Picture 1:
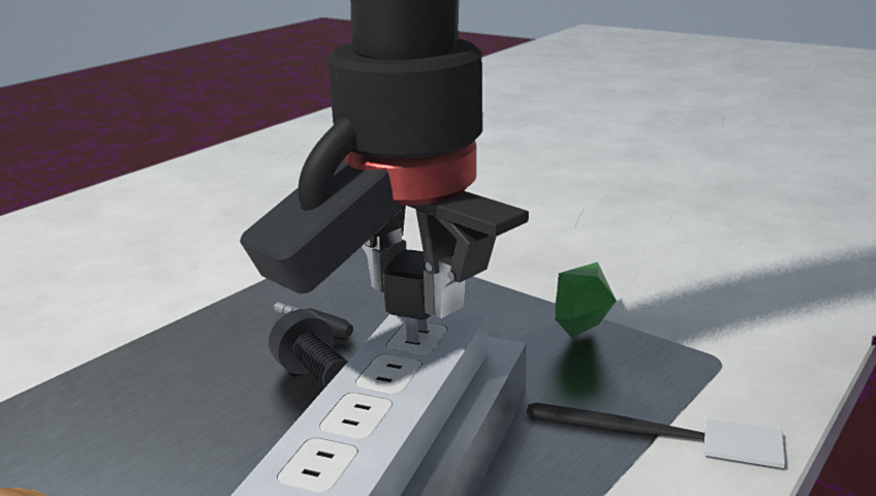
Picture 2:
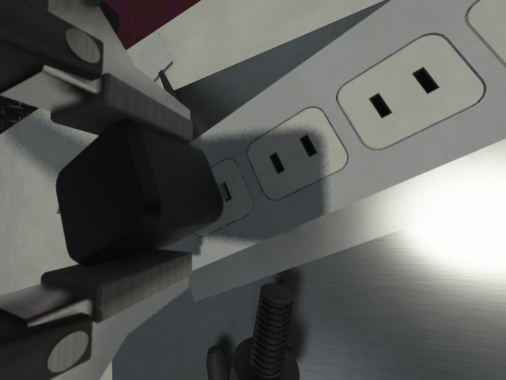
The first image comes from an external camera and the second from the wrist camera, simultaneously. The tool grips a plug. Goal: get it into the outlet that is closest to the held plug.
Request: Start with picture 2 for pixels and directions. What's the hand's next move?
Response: It's lined up and straight, so push it straight in.

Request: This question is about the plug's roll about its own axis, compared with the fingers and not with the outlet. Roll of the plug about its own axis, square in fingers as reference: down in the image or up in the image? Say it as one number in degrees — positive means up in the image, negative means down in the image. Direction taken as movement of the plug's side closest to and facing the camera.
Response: 24.0
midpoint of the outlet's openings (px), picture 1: (417, 336)
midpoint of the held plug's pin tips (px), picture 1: (417, 336)
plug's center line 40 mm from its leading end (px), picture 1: (414, 269)
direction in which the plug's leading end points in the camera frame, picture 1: [0.03, 0.91, 0.41]
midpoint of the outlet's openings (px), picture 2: (213, 198)
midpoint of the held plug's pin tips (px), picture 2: (213, 198)
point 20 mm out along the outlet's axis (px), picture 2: (179, 197)
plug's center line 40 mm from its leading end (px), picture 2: (115, 195)
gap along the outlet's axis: 0.2 mm
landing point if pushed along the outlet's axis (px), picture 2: (213, 198)
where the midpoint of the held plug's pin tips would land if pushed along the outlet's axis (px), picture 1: (417, 336)

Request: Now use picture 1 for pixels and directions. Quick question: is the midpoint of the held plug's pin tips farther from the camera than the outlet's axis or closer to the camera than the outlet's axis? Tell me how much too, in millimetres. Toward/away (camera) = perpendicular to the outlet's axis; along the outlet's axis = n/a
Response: 0.0 mm
